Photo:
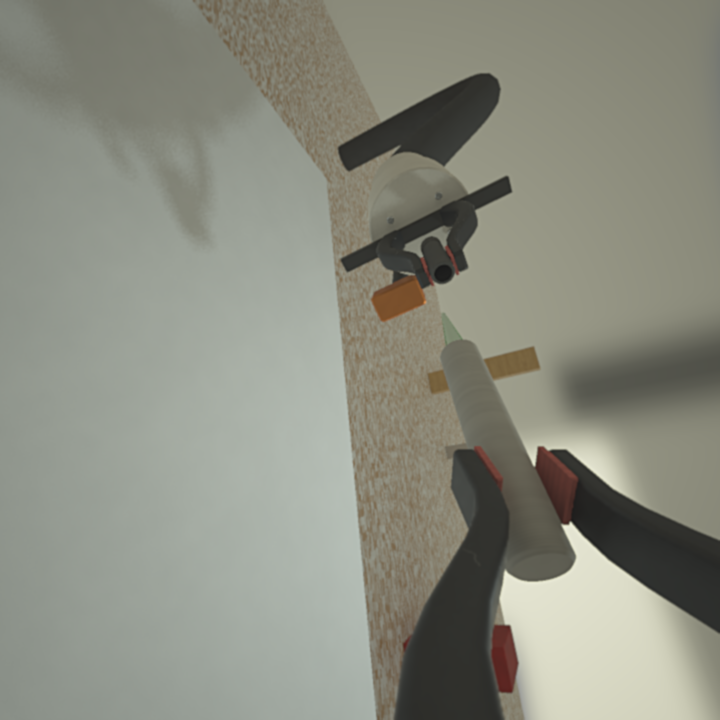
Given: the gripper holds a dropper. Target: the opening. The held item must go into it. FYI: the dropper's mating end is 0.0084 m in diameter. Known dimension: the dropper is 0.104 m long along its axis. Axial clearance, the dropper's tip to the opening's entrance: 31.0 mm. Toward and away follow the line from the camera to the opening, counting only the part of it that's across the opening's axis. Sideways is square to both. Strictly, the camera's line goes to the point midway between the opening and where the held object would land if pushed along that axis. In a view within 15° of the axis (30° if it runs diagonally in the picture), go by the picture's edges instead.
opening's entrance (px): (443, 273)
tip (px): (443, 314)
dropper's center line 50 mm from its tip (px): (472, 390)
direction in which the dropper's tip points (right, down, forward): [-0.02, -0.60, 0.80]
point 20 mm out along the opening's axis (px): (451, 291)
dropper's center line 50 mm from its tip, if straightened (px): (472, 390)
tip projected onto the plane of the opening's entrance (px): (431, 284)

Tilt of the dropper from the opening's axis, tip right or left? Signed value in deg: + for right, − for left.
-0.3

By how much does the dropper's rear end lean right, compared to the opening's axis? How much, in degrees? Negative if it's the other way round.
0.3

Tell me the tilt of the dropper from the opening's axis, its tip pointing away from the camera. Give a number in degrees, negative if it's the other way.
0.1

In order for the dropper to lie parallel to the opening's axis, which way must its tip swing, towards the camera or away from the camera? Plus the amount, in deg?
towards, 0.1°

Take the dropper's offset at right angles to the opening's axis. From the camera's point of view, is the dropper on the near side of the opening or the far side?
The far side.

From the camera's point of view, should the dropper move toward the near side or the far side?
Toward the near side.
